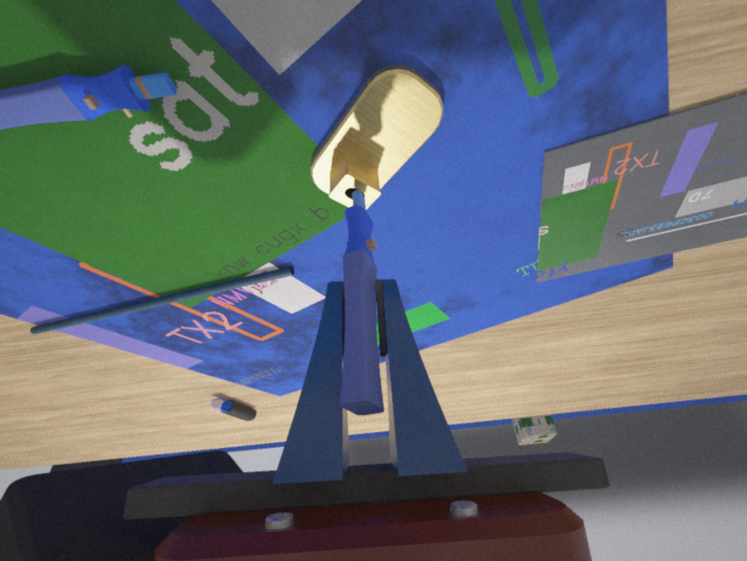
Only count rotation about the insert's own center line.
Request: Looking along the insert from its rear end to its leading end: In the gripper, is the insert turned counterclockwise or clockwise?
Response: counterclockwise
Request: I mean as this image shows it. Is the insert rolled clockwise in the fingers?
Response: no
